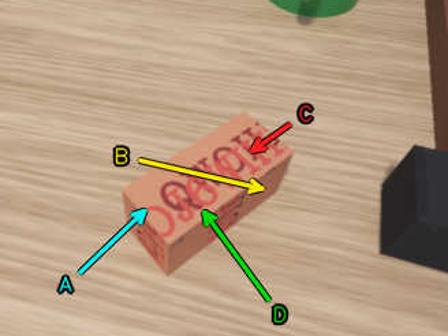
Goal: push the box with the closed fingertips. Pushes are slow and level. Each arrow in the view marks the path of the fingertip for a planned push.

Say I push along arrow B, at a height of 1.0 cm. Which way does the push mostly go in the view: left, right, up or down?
right

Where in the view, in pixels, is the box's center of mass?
(206, 191)

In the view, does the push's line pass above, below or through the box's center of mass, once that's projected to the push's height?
Above it

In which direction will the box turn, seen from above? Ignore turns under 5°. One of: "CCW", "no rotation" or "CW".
CW
